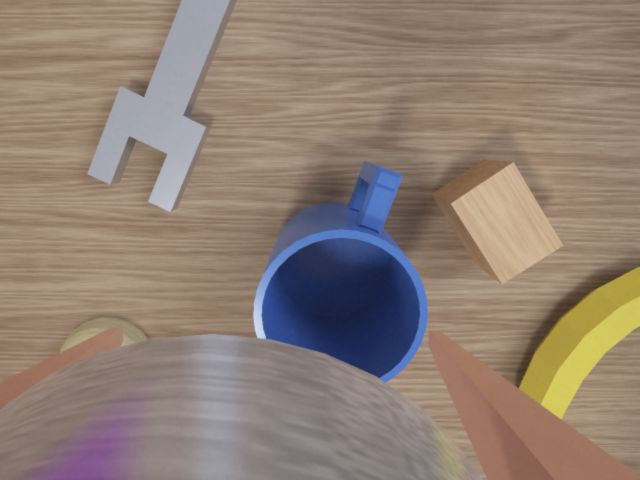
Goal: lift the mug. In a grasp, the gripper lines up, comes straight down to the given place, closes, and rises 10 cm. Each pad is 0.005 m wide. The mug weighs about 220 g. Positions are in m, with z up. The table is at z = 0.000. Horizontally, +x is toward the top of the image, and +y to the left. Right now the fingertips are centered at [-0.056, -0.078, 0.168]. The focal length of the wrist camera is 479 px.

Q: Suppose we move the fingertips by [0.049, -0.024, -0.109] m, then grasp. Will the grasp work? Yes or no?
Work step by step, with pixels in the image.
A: Open fingertips: [256, 147] and [430, 149]
Their height above the table: 0.058 m
Way in: clear.
Between the pads: nothing. They close 0.005 m to the side of it.
Answer: No
